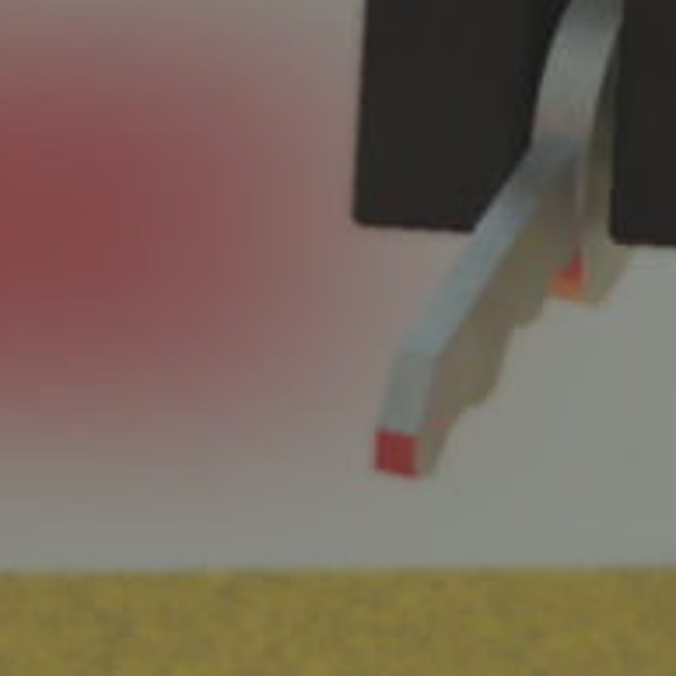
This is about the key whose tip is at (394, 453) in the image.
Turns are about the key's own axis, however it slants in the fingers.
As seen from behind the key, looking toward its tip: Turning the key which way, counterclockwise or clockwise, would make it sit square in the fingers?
clockwise
